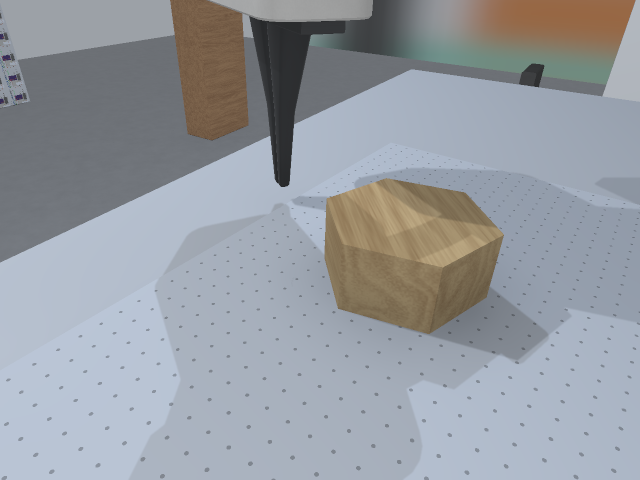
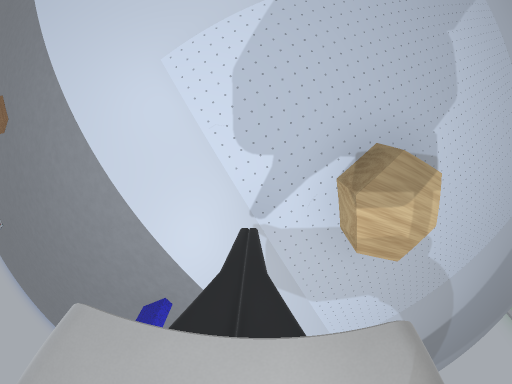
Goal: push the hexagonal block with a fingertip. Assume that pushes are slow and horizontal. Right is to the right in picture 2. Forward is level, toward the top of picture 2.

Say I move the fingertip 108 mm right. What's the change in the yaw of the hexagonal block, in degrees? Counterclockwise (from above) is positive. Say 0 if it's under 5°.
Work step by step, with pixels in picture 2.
The push goes from (249, 231) to (379, 228).
In picture 2, it goes mostly right.
The center of mass is at (390, 203). Projected to the push's height, it's at (386, 199).
The push's line passes below the center of mass.
Pushing right, below the center of mass, turns it counterclockwise.
Answer: 35

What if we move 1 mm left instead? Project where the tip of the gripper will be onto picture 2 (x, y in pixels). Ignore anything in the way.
(247, 231)
